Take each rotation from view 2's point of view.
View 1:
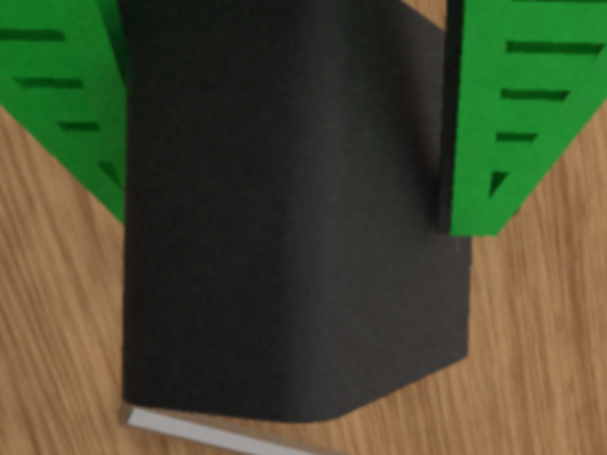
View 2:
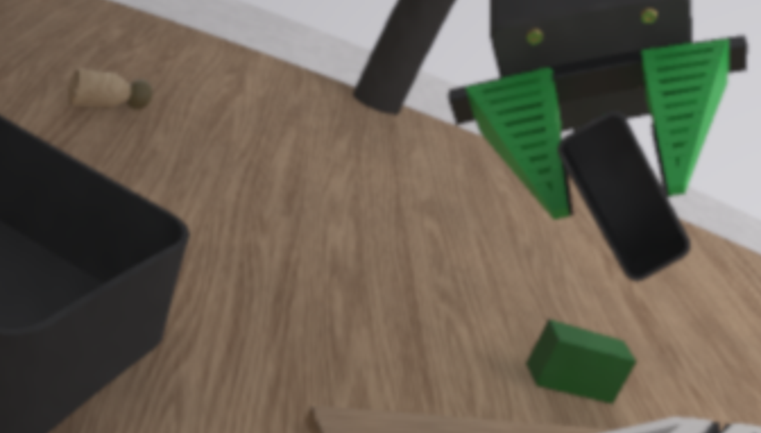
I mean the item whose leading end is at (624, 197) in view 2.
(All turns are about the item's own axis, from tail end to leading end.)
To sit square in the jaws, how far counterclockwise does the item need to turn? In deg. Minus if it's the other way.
-19
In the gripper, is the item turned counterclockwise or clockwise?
counterclockwise
